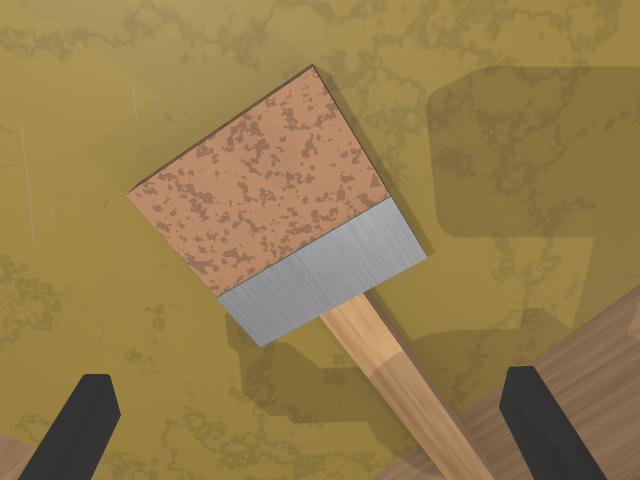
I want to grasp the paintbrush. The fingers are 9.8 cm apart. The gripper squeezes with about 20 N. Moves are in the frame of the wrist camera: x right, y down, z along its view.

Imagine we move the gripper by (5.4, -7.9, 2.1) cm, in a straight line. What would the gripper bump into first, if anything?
The paintbrush

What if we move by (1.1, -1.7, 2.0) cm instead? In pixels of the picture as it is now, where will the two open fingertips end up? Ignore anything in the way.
(185, 314) and (512, 309)

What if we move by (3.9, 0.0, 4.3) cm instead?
(285, 352) and (563, 347)

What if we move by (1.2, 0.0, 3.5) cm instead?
(200, 358) and (494, 352)

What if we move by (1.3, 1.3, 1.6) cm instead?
(188, 418) and (524, 411)

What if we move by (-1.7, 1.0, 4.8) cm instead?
(129, 375) and (401, 370)
